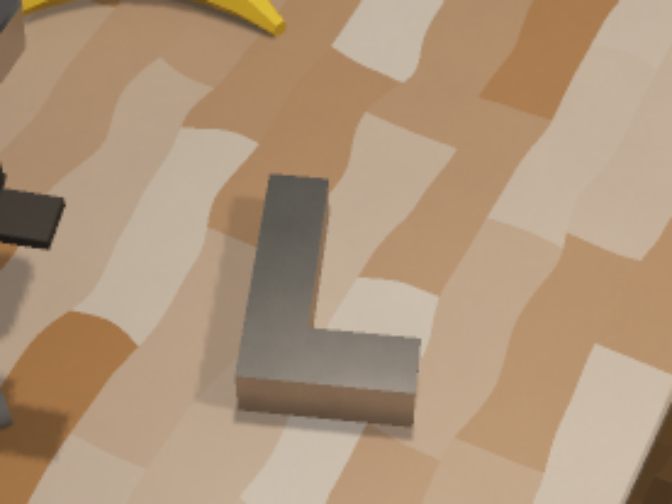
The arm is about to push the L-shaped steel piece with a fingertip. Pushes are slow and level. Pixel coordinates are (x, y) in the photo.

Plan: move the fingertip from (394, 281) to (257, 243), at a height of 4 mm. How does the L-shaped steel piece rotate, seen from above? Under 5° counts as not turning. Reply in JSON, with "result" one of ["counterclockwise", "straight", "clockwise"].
{"result": "counterclockwise"}
